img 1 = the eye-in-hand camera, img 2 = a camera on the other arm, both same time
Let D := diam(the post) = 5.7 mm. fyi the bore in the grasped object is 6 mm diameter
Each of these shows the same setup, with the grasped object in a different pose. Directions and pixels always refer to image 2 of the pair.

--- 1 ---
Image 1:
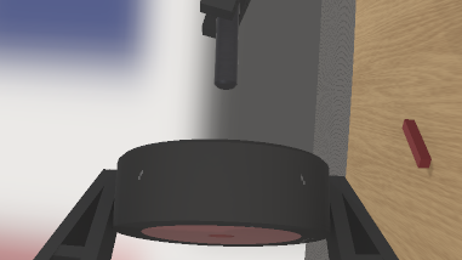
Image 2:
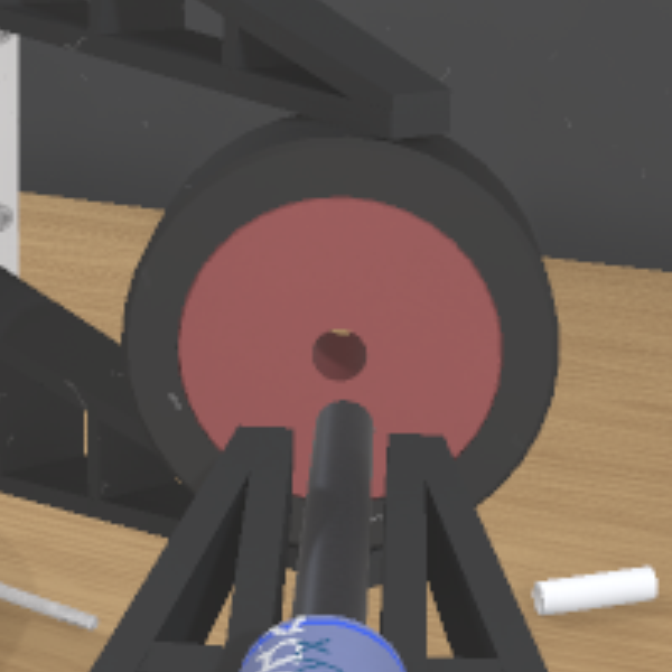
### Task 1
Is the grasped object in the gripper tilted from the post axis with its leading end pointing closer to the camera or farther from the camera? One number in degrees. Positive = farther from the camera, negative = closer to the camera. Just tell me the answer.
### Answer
0
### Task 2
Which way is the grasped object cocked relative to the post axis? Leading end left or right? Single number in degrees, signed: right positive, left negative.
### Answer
0
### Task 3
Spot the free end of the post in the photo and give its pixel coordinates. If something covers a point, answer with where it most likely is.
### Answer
(344, 425)

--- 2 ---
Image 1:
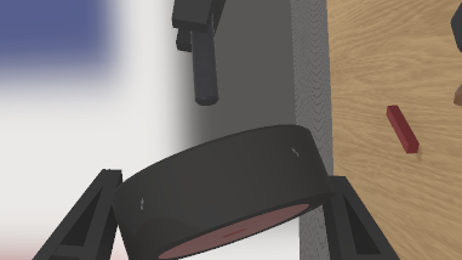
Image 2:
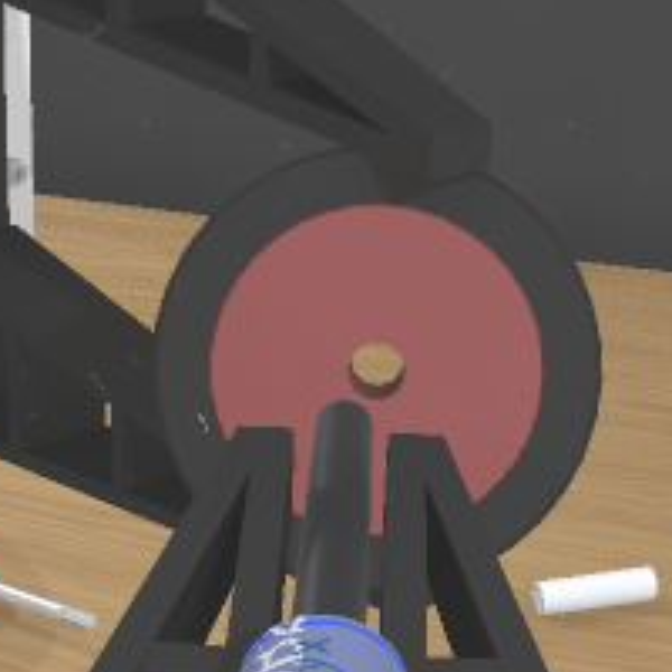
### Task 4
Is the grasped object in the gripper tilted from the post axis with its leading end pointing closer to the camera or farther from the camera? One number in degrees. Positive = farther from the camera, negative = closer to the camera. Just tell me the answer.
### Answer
-15
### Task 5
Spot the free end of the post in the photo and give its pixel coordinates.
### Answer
(344, 425)

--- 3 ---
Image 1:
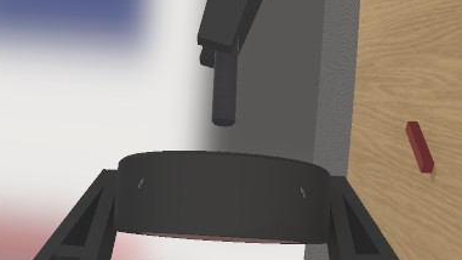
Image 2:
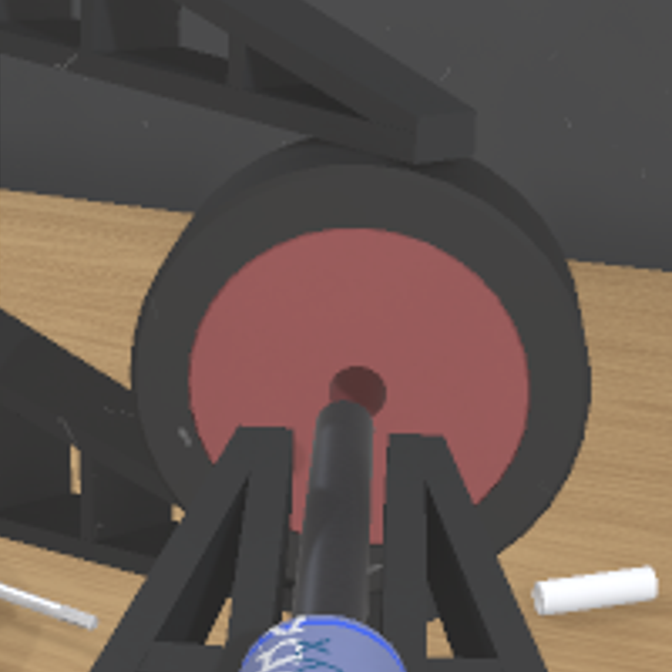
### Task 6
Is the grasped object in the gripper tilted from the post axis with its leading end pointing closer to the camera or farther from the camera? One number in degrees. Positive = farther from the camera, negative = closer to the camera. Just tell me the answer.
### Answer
+1
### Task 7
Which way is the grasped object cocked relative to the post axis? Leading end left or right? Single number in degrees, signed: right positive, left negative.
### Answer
-3
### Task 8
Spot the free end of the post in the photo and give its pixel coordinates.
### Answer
(344, 425)

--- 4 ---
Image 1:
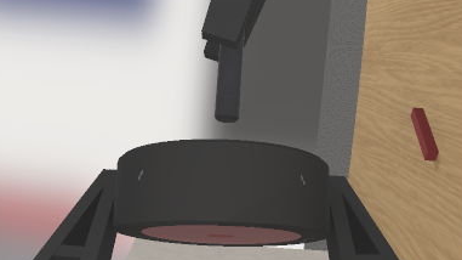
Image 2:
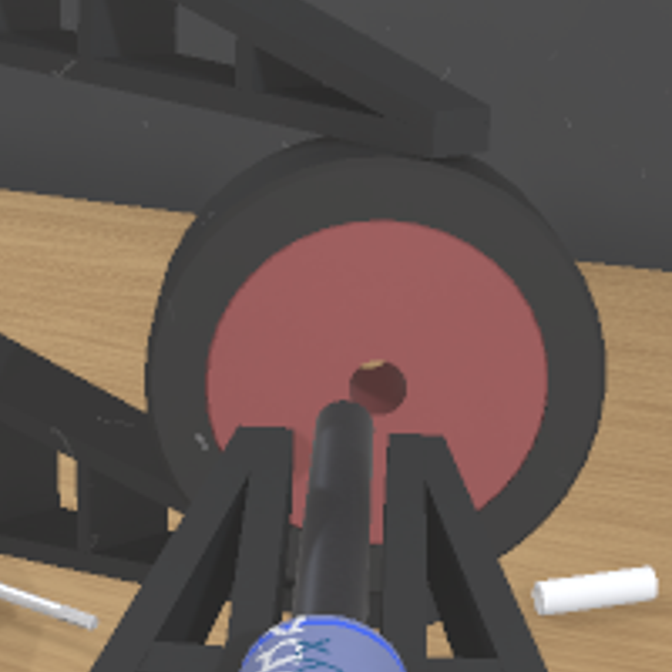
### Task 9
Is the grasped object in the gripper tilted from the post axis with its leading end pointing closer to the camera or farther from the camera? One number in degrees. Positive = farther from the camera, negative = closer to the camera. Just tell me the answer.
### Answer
-2
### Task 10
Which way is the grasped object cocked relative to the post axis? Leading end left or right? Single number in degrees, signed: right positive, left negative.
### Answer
+4
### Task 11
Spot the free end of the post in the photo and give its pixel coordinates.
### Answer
(344, 425)

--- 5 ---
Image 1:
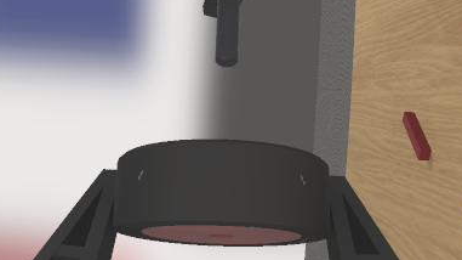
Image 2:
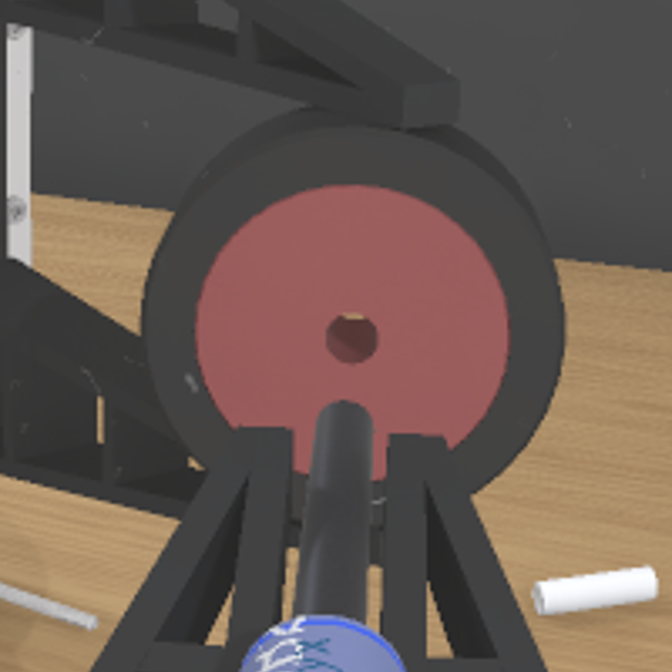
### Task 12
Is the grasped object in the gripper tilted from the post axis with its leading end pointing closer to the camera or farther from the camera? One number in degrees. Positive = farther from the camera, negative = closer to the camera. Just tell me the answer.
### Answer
0
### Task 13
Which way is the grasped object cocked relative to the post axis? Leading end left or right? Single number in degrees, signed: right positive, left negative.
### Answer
0
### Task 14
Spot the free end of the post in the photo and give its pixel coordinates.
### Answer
(344, 425)
